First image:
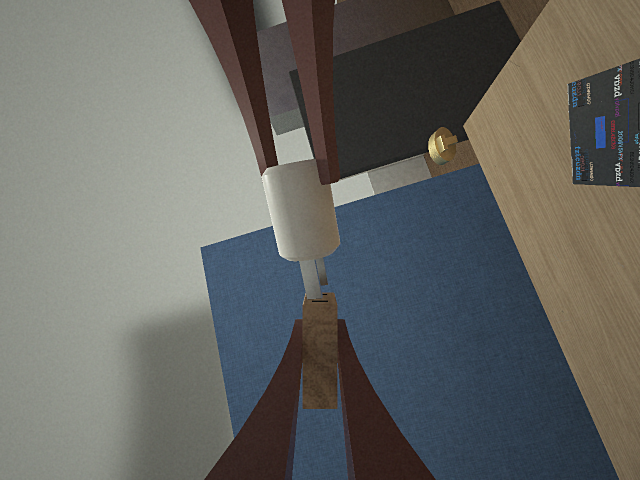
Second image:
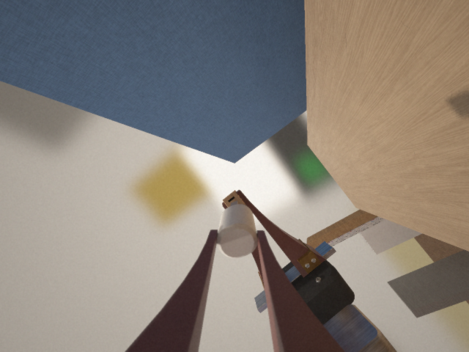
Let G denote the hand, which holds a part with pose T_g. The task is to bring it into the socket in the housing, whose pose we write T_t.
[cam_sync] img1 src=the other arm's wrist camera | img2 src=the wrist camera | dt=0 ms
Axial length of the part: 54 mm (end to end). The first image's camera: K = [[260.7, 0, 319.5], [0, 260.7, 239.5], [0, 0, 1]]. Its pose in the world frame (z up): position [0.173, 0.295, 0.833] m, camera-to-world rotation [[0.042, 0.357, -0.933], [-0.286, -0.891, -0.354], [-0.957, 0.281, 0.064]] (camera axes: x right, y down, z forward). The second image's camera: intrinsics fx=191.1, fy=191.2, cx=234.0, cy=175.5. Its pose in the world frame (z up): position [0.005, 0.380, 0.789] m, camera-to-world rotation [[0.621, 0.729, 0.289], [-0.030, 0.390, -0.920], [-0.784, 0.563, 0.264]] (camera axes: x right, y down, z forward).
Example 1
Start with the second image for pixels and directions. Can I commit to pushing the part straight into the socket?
No. Tilt the part's rear end 17 deg toward the top of the picture, pivoting on its tip. Roll it 14 deg anticlockwise, as seen from its rear end. Move the part 1.5 mm to the left and 2.8 mm toward the top of the picture. Then guide it straight in.

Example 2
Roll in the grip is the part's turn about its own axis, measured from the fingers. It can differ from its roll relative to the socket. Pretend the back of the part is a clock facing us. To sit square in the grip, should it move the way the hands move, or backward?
It should move the way the hands move, 25°.
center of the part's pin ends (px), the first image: (318, 291)
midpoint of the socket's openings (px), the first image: (319, 297)
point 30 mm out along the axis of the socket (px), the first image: (319, 229)
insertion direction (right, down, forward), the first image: [0.00, 1.00, 0.02]
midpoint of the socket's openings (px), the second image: (235, 204)
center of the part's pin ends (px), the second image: (237, 208)
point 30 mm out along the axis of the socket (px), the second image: (235, 208)
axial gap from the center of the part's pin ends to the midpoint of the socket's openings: 3.4 mm
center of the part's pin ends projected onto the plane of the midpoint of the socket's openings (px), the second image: (237, 208)
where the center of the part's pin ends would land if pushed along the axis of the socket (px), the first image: (318, 299)
